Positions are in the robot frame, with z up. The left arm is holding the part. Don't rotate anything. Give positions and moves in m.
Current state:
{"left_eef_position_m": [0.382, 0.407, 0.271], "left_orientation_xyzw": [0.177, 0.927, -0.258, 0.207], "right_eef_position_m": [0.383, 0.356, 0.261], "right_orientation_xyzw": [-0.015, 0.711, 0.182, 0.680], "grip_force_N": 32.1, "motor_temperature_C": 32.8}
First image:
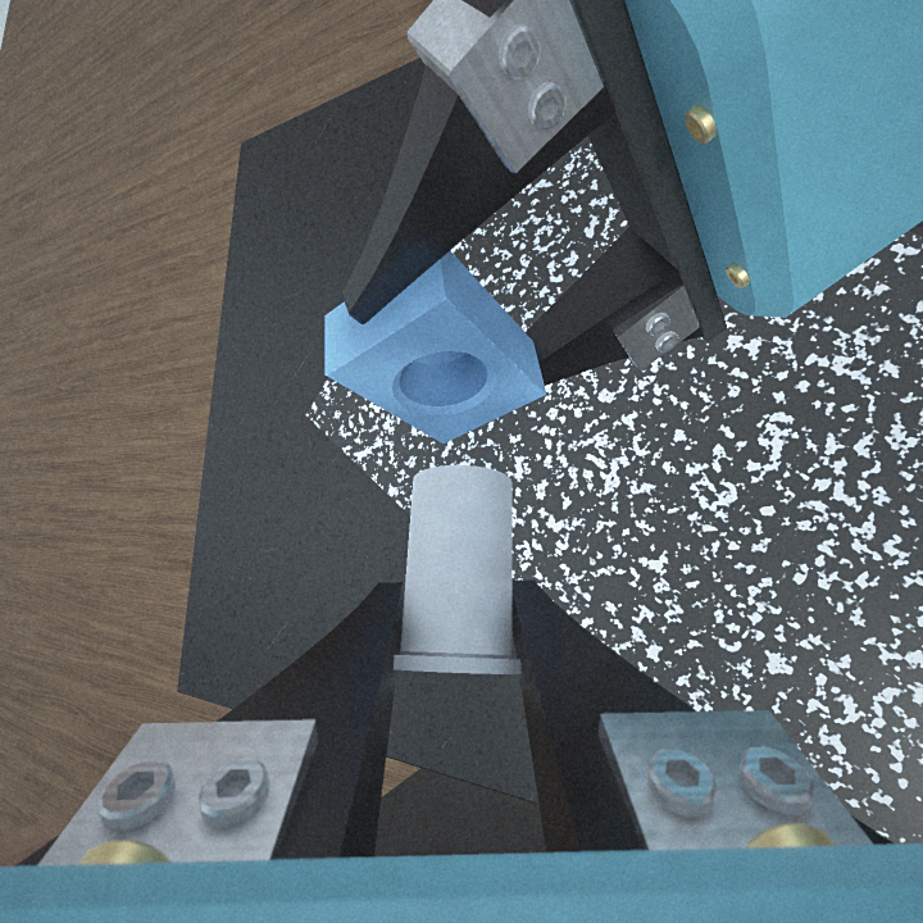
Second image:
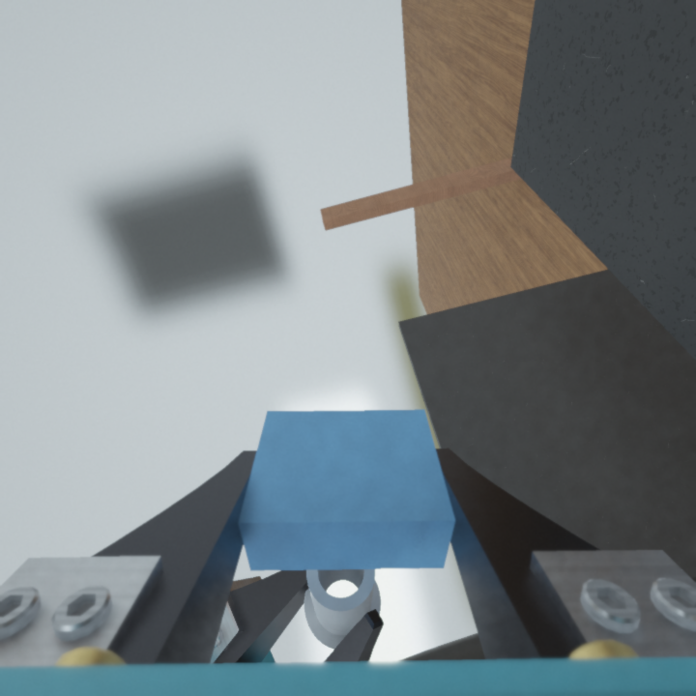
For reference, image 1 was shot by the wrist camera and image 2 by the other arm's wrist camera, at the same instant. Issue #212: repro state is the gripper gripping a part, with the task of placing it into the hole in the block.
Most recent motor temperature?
32.8 C

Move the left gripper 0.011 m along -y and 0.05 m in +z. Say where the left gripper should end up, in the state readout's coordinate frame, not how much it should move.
[0.382, 0.396, 0.321]
